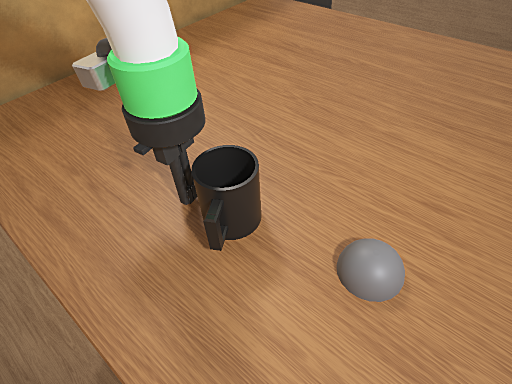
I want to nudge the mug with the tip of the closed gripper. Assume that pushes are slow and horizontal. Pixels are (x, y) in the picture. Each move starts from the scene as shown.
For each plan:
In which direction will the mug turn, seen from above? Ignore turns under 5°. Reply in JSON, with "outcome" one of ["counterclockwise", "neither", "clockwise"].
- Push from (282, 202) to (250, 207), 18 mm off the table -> {"outcome": "neither"}
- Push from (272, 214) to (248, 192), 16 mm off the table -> {"outcome": "counterclockwise"}
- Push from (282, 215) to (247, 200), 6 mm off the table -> {"outcome": "counterclockwise"}
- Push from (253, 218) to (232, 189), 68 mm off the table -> {"outcome": "neither"}
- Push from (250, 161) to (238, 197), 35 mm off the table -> {"outcome": "clockwise"}
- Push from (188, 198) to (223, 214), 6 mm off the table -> {"outcome": "neither"}
